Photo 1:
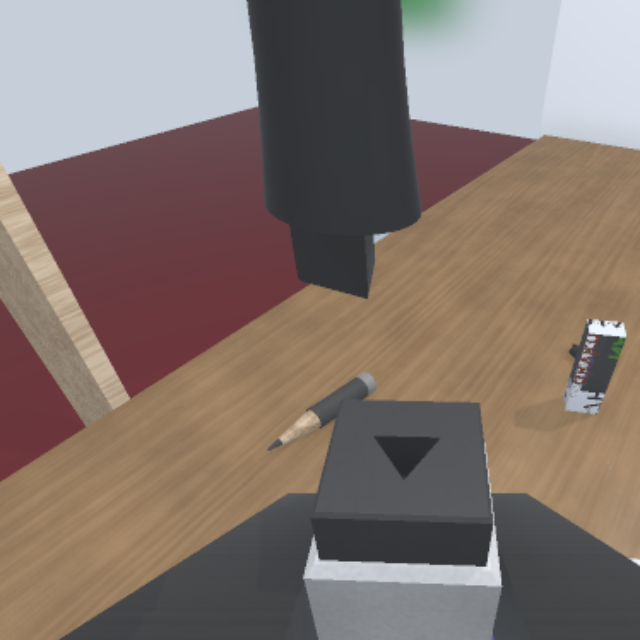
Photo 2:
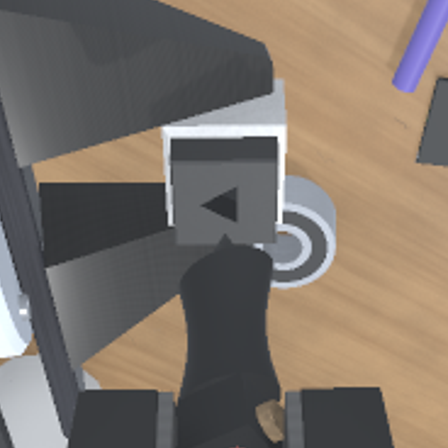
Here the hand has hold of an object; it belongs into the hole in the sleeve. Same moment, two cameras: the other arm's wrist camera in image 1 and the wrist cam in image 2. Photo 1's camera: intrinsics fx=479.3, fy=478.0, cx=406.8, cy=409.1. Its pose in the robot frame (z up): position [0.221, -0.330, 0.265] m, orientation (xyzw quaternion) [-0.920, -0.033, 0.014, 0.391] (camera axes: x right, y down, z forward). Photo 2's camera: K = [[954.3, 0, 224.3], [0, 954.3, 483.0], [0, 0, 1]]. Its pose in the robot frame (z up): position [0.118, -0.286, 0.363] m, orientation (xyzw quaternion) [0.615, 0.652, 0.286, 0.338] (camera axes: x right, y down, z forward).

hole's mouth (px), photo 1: [406, 450]
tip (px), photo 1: [347, 281]
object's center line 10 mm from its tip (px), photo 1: [335, 145]
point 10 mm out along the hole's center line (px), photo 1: [405, 372]
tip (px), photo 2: [225, 253]
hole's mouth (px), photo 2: [224, 205]
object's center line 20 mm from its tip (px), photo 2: [226, 342]
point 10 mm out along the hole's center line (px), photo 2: [225, 241]
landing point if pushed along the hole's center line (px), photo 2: [225, 181]
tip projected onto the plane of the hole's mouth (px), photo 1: [362, 448]

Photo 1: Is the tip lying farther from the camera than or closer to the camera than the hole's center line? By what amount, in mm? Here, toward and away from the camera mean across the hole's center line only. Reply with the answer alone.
0.7 mm farther

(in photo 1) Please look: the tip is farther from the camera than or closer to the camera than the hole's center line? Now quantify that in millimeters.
0.7 mm farther

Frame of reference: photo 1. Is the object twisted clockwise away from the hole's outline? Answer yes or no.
No

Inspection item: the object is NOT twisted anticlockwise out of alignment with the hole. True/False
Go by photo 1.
False

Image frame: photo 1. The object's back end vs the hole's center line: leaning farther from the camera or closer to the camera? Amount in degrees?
0.0 degrees
